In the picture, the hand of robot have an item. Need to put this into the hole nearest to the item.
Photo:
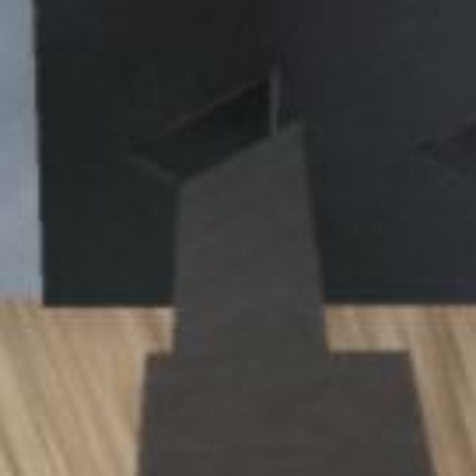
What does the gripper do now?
Tilt the item's rear end 4° closer to the camera, pivoting on its tip. Move the item 0.0046 m left and 0.0017 m farther from the camera. Then guide it straight in.
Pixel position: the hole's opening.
[224, 154]
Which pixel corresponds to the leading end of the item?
[258, 185]
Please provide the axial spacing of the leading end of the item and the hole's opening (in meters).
0.0181 m
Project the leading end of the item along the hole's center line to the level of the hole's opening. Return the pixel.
[258, 142]
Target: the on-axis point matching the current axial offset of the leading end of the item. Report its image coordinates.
[223, 197]
